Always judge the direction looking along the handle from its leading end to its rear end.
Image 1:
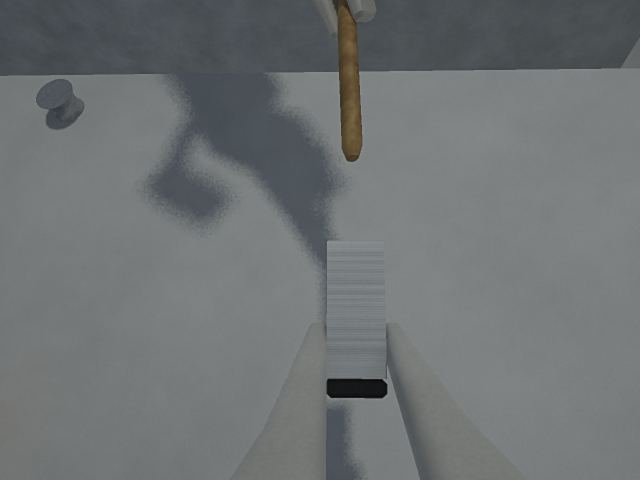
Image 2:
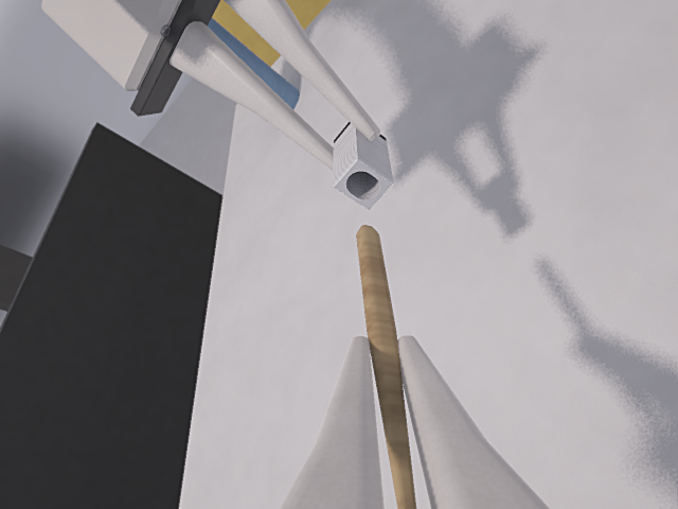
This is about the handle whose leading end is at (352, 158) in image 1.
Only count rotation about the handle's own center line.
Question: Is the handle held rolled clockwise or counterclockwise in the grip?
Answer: counterclockwise
